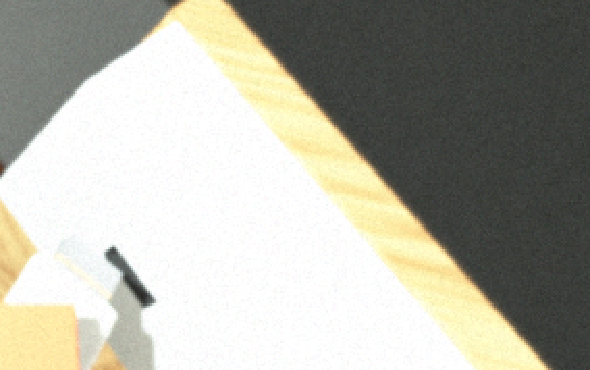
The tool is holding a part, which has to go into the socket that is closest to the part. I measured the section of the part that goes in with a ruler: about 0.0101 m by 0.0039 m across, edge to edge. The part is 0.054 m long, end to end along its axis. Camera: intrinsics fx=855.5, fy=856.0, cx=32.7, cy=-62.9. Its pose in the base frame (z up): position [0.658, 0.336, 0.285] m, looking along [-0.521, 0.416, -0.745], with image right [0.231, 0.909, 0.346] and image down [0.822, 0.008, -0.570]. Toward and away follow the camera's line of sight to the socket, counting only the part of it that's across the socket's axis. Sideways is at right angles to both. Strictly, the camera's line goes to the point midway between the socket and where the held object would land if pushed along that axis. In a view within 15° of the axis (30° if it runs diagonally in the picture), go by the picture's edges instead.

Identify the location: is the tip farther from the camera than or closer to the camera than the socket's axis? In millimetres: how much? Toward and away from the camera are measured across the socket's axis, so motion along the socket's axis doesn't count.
9 mm closer
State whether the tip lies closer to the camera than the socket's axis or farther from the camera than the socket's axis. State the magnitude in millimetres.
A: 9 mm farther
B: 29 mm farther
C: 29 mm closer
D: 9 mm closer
D
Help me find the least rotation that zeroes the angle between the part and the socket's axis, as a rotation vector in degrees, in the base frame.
[-2, -1, -17]
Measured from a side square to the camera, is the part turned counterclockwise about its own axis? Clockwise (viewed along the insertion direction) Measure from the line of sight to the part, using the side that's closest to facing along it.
No
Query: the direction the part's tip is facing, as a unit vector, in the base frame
[-0.69, 0.72, 0.03]
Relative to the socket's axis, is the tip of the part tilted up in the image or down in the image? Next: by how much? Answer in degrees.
17° up
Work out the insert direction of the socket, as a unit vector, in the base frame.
[-0.44, 0.90, 0.00]
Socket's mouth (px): (129, 276)
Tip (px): (92, 255)
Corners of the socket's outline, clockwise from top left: (101, 252), (114, 243), (158, 302), (144, 310)
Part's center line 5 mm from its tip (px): (77, 282)
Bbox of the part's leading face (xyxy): [63, 233, 121, 278]
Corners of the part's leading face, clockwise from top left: (63, 239), (72, 233), (121, 272), (111, 278)
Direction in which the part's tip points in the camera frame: [0.51, -0.58, 0.64]
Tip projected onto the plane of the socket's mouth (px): (124, 227)
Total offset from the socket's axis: 11 mm
